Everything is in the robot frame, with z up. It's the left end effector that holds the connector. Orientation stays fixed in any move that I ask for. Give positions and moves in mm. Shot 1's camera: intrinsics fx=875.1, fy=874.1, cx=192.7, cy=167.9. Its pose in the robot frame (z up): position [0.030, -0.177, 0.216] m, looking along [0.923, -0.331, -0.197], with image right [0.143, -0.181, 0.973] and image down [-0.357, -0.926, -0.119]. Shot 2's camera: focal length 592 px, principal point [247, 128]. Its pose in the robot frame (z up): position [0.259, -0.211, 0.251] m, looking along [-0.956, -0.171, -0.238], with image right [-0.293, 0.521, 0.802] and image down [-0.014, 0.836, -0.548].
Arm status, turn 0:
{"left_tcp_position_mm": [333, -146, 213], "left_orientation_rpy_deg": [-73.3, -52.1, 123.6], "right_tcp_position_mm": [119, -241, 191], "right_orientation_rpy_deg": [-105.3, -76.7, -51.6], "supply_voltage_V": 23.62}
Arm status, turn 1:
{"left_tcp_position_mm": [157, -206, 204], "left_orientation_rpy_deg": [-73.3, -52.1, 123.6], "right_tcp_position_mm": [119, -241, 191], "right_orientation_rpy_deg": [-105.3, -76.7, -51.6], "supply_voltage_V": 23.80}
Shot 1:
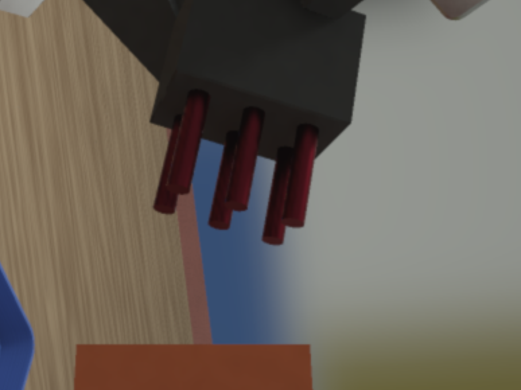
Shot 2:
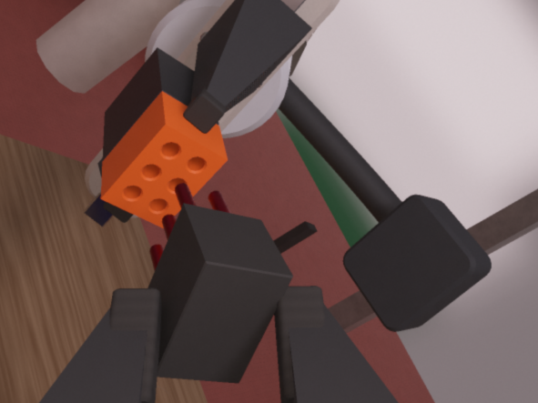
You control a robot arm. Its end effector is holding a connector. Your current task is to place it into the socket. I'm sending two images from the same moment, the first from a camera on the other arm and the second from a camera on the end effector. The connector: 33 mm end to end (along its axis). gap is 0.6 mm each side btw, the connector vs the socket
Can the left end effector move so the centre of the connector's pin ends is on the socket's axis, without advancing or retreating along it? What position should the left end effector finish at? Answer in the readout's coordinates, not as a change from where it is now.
[157, -206, 199]
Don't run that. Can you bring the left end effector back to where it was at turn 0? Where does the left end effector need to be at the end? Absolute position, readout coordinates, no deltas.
[333, -146, 213]
